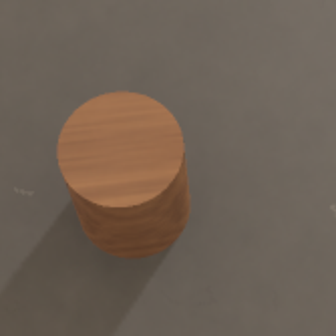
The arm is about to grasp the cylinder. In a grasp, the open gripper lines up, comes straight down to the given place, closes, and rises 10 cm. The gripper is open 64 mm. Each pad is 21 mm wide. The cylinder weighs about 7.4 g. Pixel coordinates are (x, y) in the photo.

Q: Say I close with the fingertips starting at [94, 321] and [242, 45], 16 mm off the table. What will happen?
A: It's held firmly, and lifts cleanly.
